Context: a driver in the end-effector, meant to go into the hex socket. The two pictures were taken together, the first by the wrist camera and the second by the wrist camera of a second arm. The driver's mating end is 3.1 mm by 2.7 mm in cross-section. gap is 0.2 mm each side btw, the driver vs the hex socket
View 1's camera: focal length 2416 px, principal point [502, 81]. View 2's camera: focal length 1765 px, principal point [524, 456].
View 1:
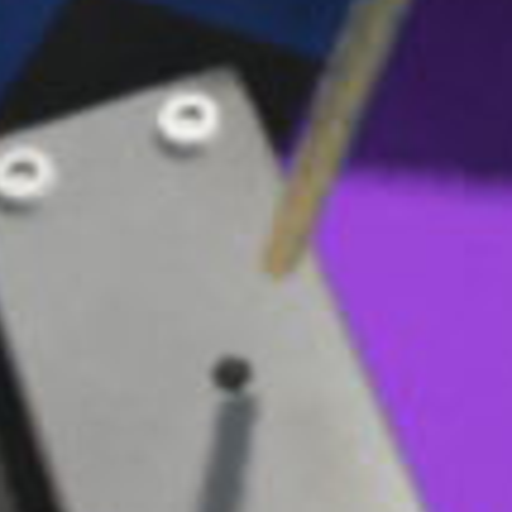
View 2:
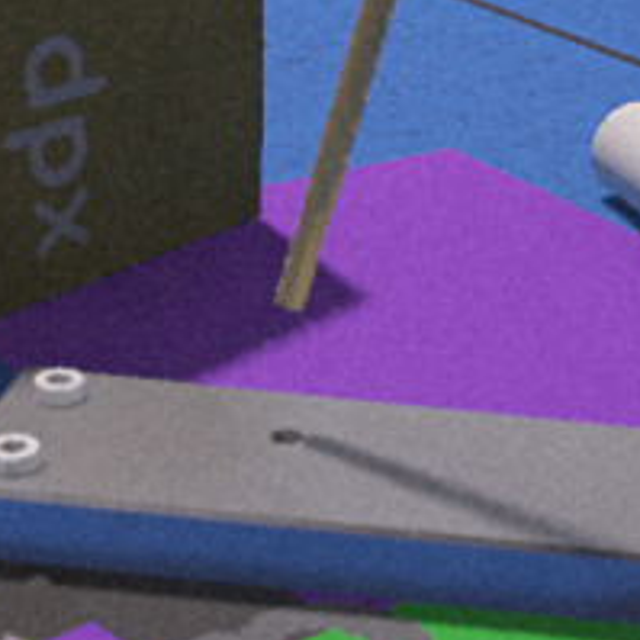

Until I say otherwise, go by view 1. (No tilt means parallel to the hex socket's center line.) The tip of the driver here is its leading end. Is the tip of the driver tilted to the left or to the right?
The tip is tilted to the left.
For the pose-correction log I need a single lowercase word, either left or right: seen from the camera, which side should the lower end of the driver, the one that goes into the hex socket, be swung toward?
right
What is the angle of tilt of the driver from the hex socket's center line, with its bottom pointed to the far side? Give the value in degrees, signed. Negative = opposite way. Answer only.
12
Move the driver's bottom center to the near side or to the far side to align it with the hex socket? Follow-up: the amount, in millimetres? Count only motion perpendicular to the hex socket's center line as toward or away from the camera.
Near side, 1.8 mm
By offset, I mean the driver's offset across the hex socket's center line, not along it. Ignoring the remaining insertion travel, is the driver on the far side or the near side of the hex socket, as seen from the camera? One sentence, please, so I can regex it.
It is on the far side.
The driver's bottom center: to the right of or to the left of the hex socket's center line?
Right
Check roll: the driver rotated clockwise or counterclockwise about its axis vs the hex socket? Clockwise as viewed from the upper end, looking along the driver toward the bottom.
Clockwise
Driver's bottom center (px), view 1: [277, 263]
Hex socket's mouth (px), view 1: [231, 374]
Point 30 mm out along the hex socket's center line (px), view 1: [186, 150]
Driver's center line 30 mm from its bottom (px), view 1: [349, 80]
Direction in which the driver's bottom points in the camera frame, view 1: [-0.23, 0.45, 0.86]
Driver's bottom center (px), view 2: [288, 305]
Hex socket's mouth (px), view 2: [286, 436]
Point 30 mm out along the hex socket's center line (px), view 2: [291, 133]
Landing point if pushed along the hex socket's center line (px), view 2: [286, 412]
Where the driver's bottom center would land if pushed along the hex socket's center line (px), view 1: [290, 342]
